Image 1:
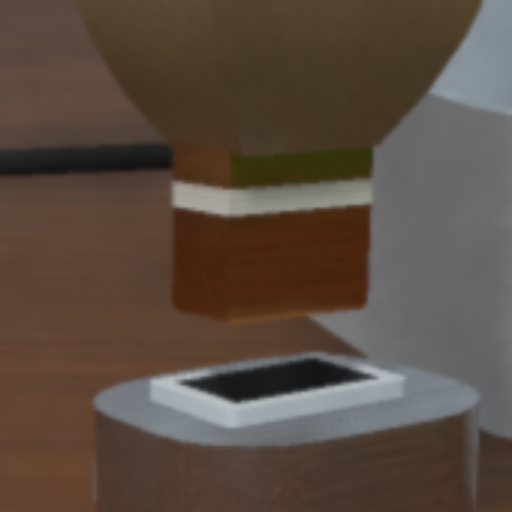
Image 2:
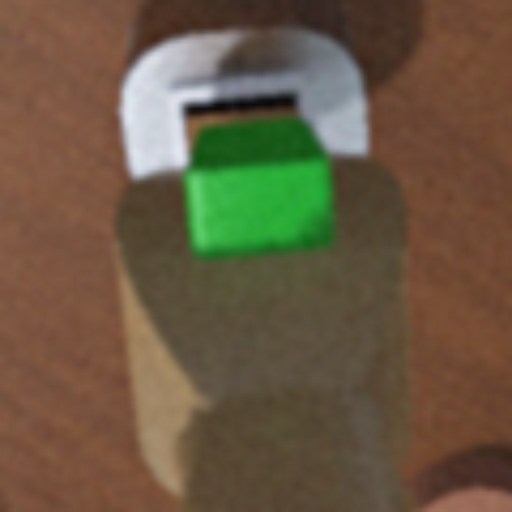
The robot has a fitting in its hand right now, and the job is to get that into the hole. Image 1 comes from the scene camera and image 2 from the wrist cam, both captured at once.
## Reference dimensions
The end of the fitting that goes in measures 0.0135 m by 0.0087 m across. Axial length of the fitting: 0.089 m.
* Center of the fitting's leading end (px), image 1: (269, 309)
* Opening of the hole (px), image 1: (276, 379)
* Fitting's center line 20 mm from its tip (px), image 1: (274, 60)
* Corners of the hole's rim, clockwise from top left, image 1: (172, 381), (313, 357), (381, 377), (236, 403)
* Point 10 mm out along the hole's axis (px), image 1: (277, 259)
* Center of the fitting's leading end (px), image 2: (244, 144)
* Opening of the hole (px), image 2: (242, 130)
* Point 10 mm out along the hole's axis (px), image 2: (245, 175)
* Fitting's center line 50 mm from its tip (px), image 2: (284, 437)
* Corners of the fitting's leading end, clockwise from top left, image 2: (187, 117), (297, 107), (301, 169), (193, 179)
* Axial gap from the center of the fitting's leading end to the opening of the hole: 6 mm
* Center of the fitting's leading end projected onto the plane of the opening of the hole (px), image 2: (243, 119)
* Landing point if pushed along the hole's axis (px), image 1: (268, 376)
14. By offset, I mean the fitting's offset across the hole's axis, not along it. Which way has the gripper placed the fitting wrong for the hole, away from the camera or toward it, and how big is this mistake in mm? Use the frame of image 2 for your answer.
Toward the camera, 2 mm.
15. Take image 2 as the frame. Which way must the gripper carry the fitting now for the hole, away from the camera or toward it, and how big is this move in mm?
Away from the camera, 2 mm.
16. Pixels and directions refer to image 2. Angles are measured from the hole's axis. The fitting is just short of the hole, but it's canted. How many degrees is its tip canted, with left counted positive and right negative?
+2°
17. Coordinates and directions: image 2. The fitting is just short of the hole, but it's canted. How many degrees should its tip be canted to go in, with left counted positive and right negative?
-2°
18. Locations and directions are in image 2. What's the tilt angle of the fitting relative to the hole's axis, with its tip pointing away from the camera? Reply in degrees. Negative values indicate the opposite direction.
+2
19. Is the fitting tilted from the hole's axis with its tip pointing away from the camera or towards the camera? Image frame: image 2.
Away
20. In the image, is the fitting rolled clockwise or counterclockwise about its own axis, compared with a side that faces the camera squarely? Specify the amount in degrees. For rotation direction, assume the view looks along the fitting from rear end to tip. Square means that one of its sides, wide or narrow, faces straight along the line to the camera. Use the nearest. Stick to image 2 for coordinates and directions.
Clockwise, 3°
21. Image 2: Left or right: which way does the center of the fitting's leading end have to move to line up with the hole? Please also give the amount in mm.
0 mm
